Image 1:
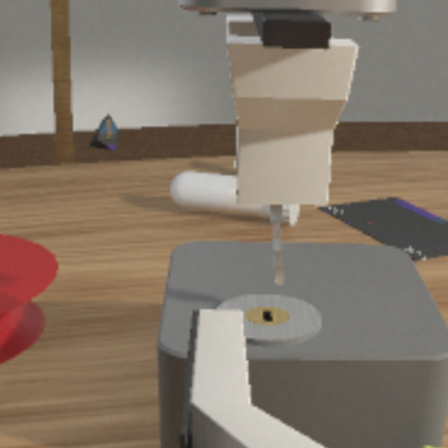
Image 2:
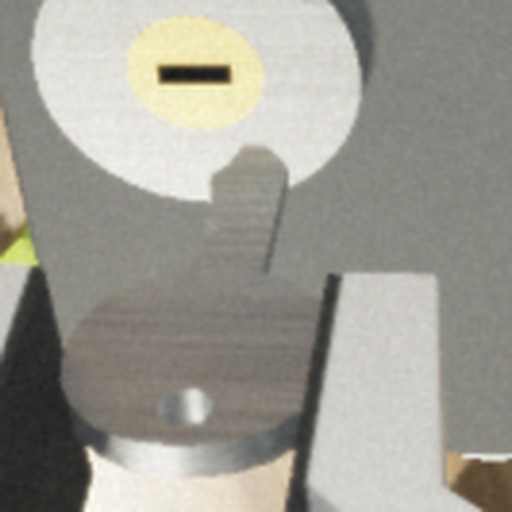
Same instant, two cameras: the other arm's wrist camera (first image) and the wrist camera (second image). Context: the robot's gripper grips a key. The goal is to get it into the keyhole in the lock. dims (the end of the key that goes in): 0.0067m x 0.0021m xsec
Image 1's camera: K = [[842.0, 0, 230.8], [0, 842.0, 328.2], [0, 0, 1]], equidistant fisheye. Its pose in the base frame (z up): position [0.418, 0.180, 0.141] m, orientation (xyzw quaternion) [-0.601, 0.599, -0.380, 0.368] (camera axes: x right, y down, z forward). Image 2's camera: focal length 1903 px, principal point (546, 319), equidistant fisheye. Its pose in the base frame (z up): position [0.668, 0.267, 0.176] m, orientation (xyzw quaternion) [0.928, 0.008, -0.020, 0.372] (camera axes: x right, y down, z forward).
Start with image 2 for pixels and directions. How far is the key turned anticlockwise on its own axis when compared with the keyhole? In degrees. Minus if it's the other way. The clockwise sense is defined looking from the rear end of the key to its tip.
0
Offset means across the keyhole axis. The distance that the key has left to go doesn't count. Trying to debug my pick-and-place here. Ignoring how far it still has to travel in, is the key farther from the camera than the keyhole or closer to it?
Farther
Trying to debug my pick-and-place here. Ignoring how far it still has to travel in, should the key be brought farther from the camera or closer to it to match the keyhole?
Closer
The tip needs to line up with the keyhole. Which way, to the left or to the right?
left
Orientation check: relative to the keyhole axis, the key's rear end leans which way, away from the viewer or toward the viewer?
toward
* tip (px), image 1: (279, 283)
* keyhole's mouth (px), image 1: (267, 315)
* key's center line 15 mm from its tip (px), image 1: (276, 232)
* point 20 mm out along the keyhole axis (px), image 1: (270, 248)
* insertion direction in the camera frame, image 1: [-0.02, 0.90, 0.44]
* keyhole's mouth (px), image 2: (194, 73)
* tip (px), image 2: (255, 154)
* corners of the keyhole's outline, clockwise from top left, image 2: (155, 62), (231, 62), (234, 84), (158, 84)
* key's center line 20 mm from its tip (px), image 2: (219, 294)
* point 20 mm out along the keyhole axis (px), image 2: (150, 218)
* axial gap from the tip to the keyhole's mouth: 7.3 mm
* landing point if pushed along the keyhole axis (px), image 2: (267, 104)
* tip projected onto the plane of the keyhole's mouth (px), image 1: (278, 306)
